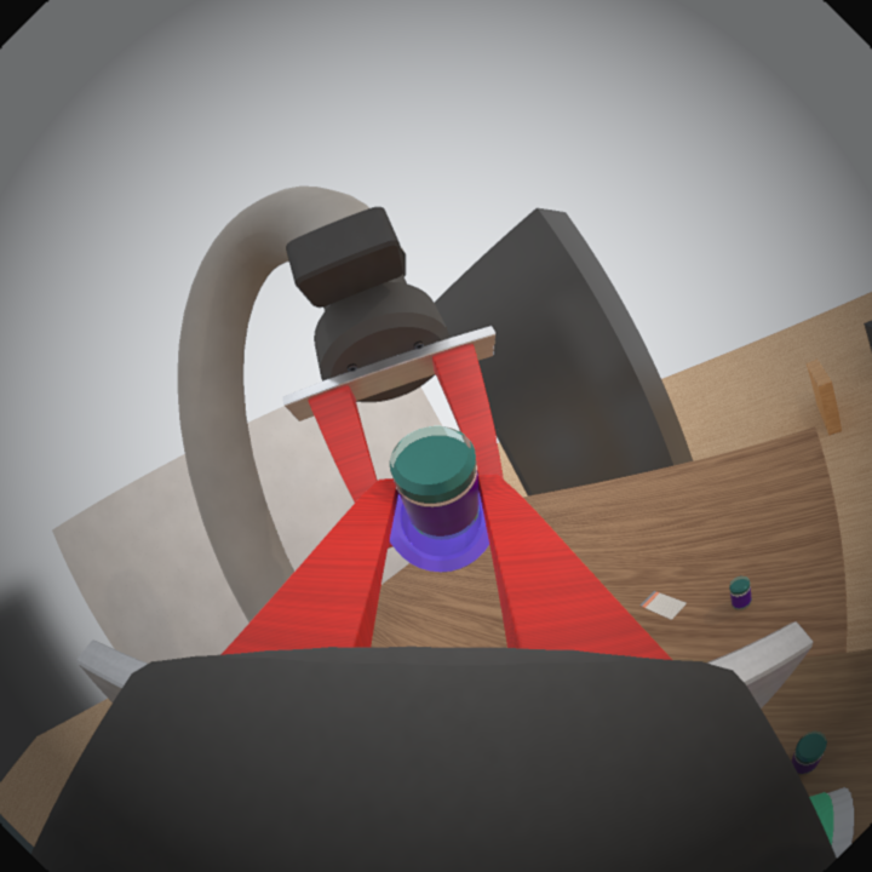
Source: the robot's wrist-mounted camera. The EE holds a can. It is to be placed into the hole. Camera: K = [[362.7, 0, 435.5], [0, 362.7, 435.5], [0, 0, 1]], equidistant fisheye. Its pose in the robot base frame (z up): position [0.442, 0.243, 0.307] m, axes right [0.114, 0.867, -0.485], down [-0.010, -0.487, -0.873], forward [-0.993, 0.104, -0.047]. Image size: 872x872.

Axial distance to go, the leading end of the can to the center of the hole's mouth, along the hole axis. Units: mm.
Can't tell exactly when looking along the axis: roughly 7 to 21 mm. A look from the side would help.

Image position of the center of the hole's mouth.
(440, 514)

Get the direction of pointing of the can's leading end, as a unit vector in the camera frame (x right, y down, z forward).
[0.13, 0.65, 0.74]

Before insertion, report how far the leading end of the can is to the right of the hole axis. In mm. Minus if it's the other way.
2.2

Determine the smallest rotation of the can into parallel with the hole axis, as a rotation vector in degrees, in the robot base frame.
[2, 19, -5]

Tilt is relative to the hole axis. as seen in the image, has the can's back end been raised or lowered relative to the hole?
it's been raised.

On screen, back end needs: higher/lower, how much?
Lower, 19°

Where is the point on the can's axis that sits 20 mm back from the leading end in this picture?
(436, 476)

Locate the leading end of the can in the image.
(444, 510)

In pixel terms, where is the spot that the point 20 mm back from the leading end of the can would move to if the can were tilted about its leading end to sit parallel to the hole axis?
(441, 497)

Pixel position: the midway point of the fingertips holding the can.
(438, 482)

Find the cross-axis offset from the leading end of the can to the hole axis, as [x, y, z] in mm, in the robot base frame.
[-0.8, -1.3, 1.9]

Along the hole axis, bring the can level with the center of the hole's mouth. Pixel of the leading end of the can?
(446, 517)

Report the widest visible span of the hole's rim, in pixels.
82

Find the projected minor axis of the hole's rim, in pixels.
80

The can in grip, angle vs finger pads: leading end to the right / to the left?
Right

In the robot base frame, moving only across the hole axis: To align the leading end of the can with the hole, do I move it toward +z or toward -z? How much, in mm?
1.9 mm +z

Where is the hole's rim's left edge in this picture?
(399, 515)

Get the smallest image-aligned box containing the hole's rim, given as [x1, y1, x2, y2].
[399, 475, 481, 555]
